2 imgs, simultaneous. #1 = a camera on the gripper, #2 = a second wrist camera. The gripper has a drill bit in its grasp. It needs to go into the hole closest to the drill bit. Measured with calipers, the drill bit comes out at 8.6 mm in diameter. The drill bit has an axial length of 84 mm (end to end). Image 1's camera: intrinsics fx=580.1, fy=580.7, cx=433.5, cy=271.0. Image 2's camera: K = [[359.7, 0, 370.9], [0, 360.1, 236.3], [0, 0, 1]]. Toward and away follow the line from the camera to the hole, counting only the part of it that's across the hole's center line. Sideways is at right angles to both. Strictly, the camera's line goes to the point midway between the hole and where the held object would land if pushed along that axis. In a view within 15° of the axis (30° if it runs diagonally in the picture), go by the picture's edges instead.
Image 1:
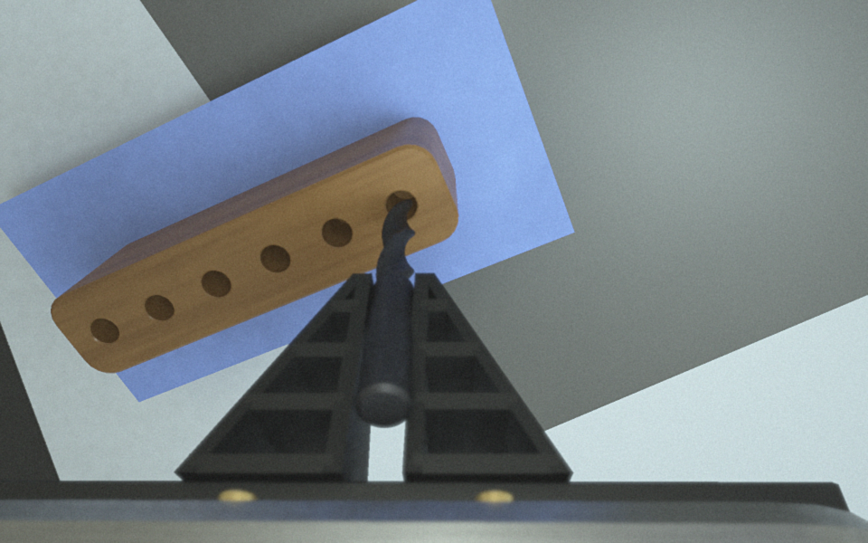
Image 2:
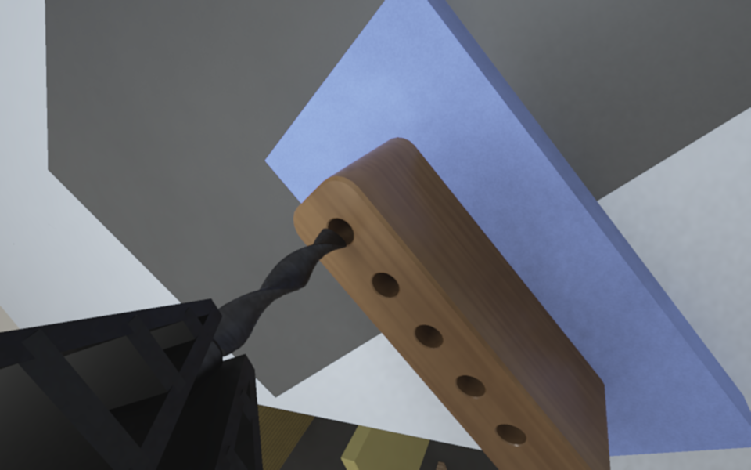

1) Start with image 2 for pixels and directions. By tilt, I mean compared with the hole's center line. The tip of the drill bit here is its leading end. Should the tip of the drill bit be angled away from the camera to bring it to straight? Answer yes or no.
no
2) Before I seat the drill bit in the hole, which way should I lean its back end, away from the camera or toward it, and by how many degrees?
Away from the camera, by 3 degrees.
